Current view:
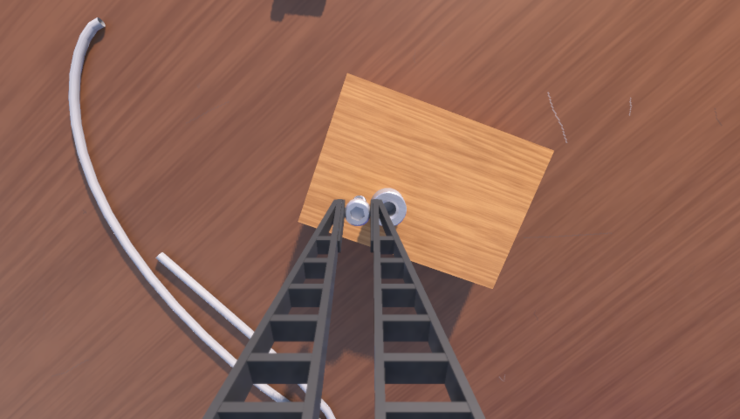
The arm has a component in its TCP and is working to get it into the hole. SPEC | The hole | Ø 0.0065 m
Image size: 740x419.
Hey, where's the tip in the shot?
(359, 202)

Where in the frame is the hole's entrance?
(388, 209)

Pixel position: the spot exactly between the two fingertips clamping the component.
(357, 204)

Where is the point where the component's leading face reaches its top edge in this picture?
(359, 195)

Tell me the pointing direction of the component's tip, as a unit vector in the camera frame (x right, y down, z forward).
[0.00, -0.19, 0.98]

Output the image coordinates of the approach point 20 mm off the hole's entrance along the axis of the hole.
(391, 220)

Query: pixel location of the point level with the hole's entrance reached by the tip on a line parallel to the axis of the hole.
(359, 202)

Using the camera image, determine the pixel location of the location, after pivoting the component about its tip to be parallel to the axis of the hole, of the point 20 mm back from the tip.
(357, 211)

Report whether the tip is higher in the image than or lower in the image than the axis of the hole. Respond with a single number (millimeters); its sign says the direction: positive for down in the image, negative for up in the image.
-3

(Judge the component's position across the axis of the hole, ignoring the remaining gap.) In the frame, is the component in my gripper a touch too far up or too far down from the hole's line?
up
